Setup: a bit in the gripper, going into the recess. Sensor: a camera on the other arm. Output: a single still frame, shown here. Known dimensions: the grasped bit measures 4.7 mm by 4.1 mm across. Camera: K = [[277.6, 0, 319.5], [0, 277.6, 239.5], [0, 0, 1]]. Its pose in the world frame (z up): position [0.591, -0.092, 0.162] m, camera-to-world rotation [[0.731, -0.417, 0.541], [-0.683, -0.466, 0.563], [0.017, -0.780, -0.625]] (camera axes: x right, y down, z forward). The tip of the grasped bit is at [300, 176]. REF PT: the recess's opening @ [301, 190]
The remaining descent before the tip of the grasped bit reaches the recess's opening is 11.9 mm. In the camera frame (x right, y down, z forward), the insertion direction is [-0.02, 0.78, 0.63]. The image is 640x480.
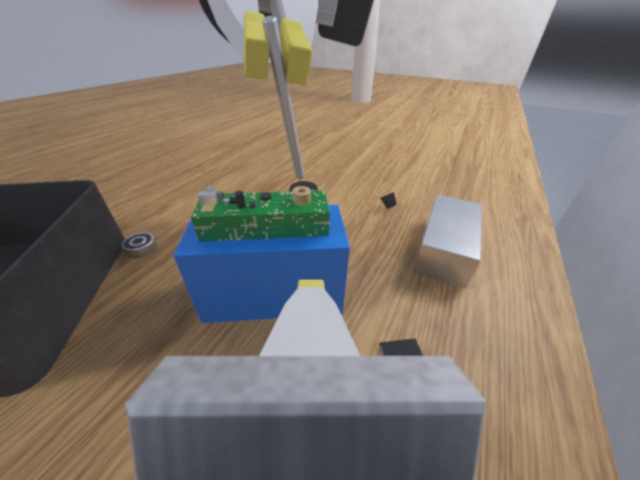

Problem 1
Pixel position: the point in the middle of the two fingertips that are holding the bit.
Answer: [278, 63]
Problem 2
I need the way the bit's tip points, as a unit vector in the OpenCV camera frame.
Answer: [0.08, 0.51, 0.86]
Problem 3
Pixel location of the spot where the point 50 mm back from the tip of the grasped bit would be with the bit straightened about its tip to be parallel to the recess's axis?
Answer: [297, 64]
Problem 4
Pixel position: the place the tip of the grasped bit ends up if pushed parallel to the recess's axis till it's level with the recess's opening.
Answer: [300, 196]
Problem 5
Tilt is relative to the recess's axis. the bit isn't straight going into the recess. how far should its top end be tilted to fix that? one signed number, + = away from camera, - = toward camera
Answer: +20.2°
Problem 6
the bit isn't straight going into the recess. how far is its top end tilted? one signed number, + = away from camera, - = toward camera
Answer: -20.2°
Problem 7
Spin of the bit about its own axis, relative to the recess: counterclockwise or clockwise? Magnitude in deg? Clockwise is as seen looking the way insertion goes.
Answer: Unclear from this view: probably between 24.0 degrees clockwise and 28.0 degrees counterclockwise. I'd look again from closer, or from another side.
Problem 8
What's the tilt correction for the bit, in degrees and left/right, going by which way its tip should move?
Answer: 6.8° left
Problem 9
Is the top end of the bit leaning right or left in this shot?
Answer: Left.
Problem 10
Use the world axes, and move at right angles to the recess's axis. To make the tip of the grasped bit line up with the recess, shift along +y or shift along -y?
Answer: +y
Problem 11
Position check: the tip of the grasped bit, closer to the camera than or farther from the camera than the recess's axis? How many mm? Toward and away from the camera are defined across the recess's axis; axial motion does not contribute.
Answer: Closer, 7.4 mm
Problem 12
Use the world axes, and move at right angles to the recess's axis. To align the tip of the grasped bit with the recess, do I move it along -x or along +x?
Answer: +x
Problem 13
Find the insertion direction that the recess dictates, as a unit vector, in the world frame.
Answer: [0.00, 0.00, -1.00]
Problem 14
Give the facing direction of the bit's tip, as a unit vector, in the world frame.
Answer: [0.31, 0.19, -0.93]
